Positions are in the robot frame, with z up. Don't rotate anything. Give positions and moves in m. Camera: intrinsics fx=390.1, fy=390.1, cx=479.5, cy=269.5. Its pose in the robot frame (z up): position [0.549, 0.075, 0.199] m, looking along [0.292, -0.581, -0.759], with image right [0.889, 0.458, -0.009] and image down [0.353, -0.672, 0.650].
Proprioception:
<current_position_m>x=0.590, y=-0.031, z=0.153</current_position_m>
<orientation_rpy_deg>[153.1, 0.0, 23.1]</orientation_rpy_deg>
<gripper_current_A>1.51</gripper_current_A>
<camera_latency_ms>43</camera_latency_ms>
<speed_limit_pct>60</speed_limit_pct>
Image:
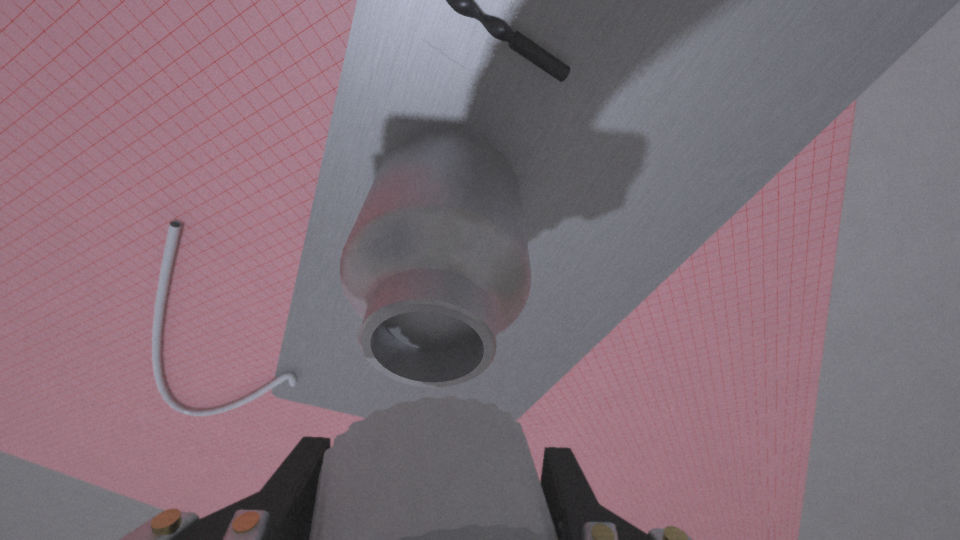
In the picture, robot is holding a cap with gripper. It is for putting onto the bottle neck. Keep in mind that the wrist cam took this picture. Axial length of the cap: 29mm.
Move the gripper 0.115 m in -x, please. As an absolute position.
x=0.475, y=-0.031, z=0.153
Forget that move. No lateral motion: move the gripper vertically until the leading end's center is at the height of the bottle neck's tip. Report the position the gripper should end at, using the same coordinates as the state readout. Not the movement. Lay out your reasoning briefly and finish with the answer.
Now at x=0.590, y=-0.031, z=0.153
Move by x=0.000, y=0.000, z=-0.044
x: 0.590 + 0.000 = 0.590
y: -0.031 + 0.000 = -0.031
z: 0.153 - 0.044 = 0.109
Answer: x=0.590, y=-0.031, z=0.109
